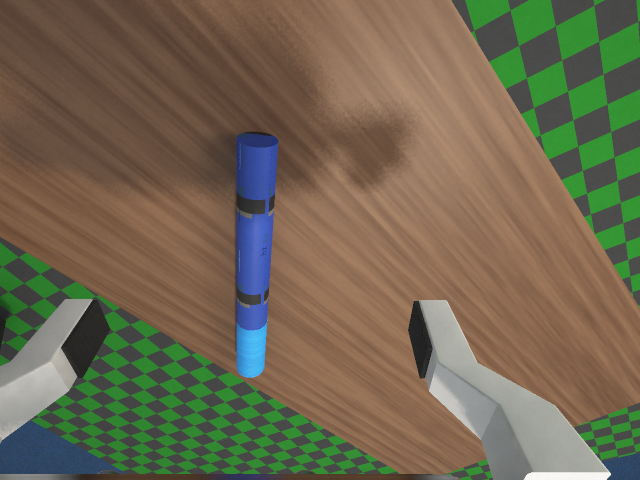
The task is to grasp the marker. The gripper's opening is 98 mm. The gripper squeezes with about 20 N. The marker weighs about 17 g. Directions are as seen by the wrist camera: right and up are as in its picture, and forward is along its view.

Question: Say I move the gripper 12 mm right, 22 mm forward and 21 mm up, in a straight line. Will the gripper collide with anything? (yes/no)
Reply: no

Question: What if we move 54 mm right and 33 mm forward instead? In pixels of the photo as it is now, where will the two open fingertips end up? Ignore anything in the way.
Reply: (284, 298) and (525, 299)
